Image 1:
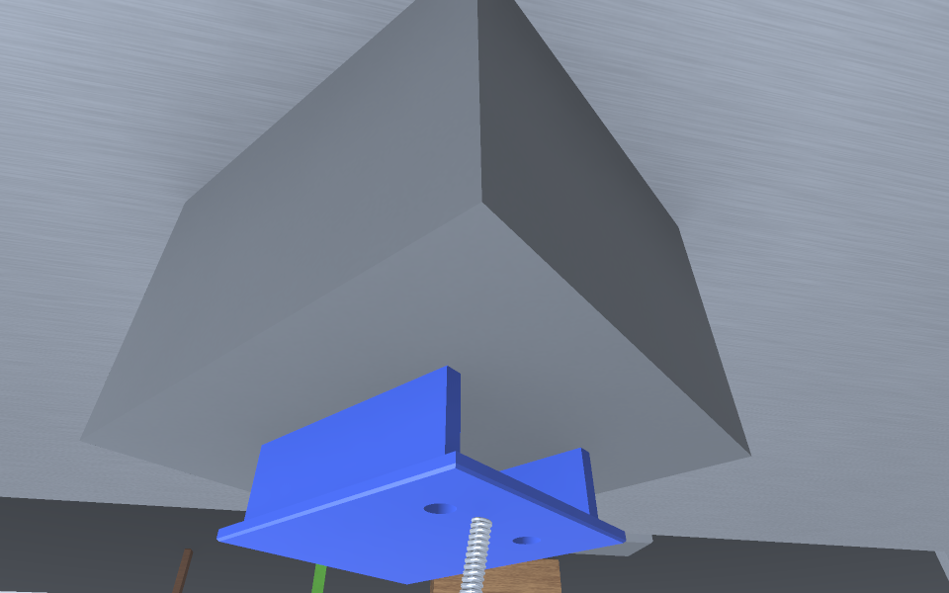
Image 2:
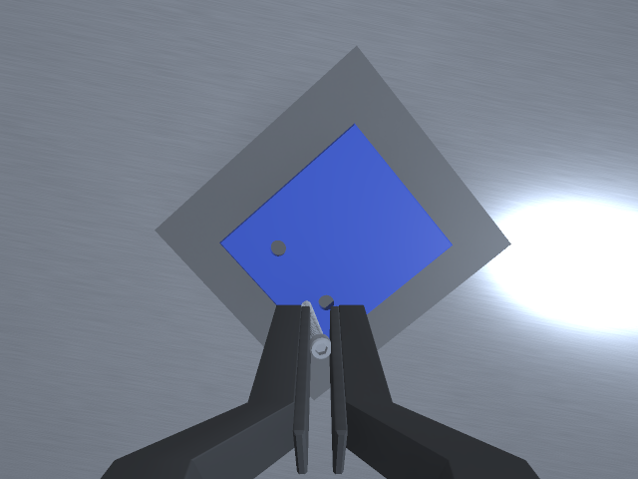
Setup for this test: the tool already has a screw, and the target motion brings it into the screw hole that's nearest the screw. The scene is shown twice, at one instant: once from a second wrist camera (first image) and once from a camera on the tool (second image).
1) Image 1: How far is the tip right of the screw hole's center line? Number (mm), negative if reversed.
+5.7
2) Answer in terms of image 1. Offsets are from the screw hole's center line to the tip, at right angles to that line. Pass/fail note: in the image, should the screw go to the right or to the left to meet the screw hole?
To the left
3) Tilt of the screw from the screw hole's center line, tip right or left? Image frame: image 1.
right
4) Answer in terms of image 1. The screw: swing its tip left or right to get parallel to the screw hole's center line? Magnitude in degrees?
10° left
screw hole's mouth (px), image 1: [440, 508]
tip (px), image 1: [481, 520]
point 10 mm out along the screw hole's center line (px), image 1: [438, 588]
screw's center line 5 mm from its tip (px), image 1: [476, 559]
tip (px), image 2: [306, 305]
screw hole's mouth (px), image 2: [326, 302]
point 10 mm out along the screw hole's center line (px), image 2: [327, 315]
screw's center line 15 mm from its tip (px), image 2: [314, 328]
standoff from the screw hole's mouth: 1.6 mm
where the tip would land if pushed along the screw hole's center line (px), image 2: [306, 303]
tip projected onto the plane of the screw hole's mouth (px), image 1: [481, 508]
